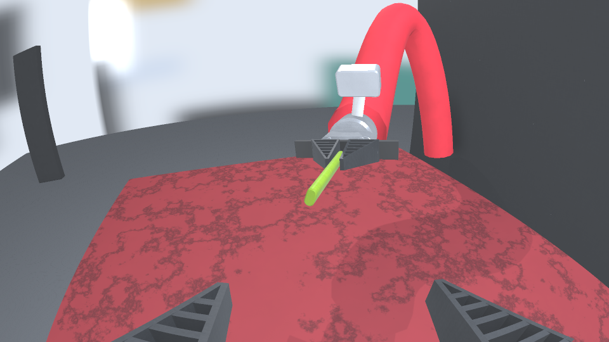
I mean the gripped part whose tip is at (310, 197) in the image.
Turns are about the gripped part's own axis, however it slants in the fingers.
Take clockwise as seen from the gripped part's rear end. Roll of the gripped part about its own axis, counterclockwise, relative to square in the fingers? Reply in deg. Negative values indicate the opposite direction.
+22
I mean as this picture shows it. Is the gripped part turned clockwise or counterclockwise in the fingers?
Clockwise
